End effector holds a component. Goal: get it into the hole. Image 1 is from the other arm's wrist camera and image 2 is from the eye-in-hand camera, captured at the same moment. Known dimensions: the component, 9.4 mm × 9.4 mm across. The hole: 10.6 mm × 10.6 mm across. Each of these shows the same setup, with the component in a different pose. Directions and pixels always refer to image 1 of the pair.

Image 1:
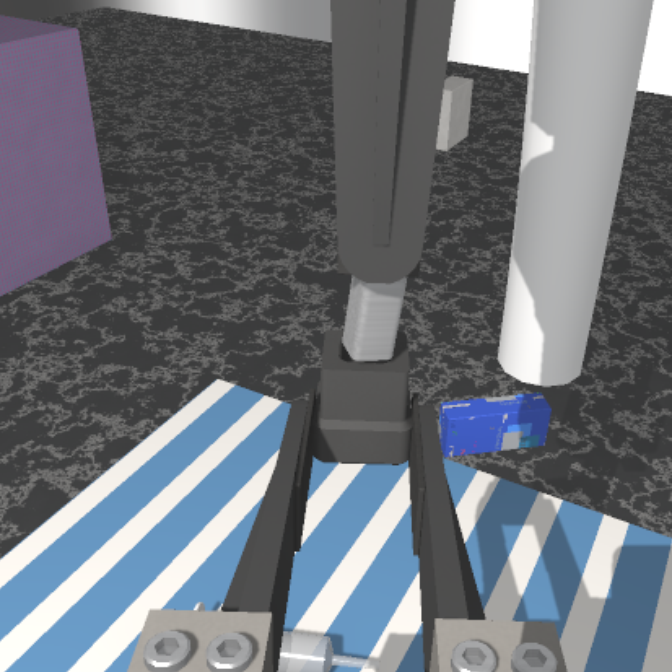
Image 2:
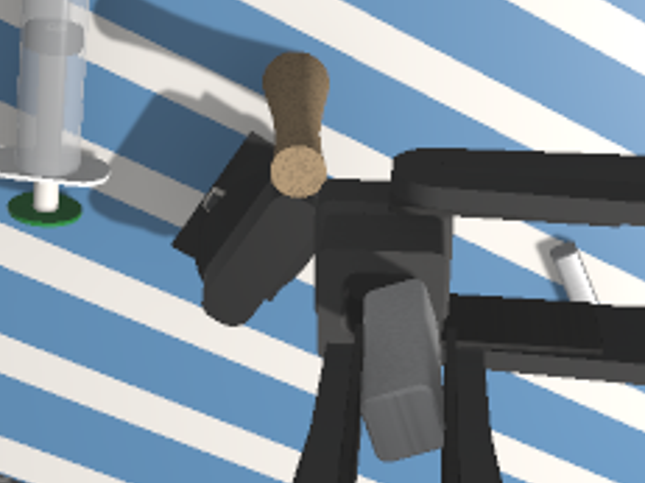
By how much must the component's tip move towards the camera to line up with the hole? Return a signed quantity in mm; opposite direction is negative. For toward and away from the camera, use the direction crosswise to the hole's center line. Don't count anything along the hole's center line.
-3.1
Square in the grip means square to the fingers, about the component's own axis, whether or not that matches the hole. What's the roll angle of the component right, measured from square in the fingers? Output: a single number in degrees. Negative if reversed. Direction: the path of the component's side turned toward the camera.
19
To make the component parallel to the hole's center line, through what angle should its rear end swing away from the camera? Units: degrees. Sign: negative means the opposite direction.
1
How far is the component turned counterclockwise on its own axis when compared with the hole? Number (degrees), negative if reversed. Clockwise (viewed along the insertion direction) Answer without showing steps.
19
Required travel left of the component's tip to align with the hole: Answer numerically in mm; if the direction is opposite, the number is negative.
0.2
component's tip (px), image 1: (366, 351)

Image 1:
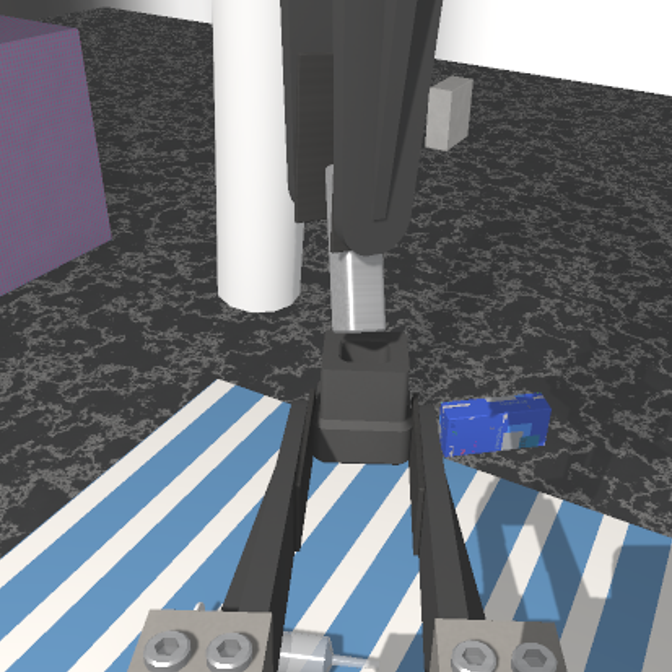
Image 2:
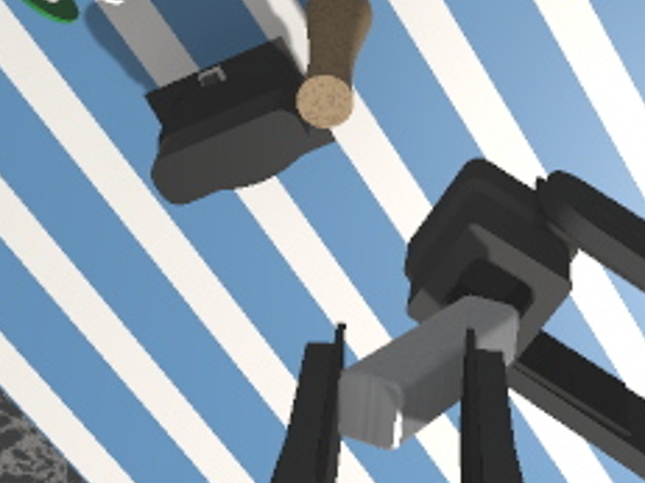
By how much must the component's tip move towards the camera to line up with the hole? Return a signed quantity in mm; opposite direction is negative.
-1.4
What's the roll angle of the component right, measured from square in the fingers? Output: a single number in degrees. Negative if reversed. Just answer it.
-3
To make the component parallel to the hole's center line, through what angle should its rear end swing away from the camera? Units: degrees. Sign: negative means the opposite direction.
-25
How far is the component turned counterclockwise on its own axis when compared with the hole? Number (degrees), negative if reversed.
30
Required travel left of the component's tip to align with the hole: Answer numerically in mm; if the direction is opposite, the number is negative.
-1.7
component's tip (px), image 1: (359, 331)

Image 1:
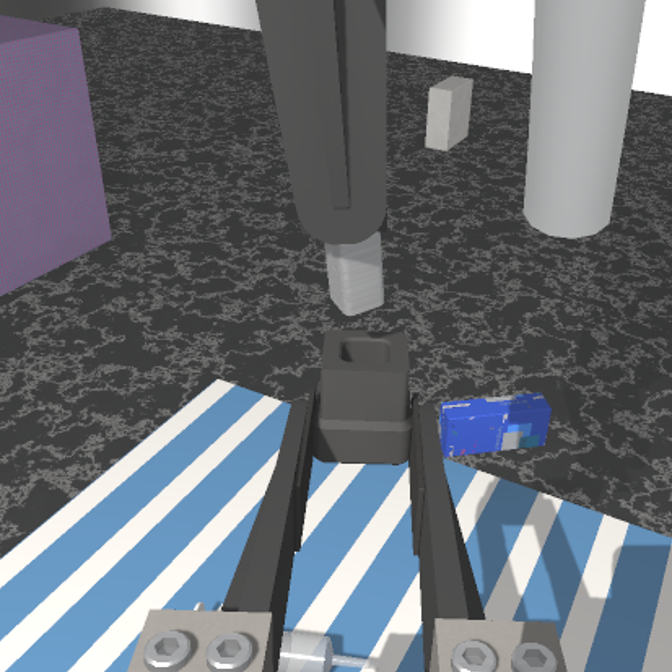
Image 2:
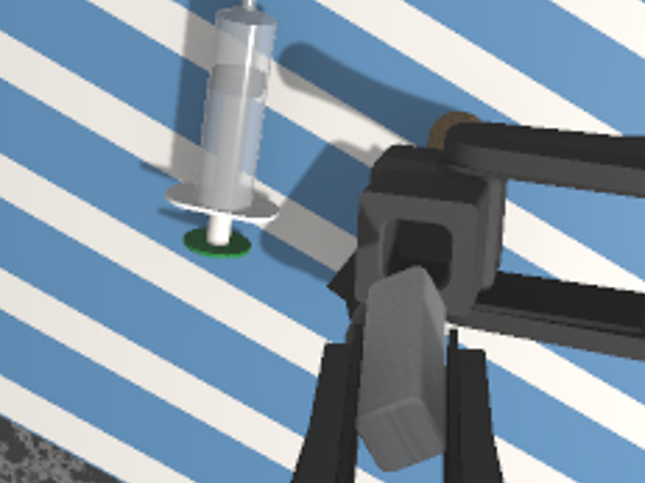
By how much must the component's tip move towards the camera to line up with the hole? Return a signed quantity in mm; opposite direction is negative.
-1.6
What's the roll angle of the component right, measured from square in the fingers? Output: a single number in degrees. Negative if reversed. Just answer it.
27
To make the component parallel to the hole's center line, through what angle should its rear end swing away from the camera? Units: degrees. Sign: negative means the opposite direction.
11
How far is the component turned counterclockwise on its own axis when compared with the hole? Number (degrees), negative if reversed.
27
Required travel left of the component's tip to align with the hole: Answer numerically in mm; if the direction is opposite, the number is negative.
-2.3
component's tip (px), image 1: (357, 301)
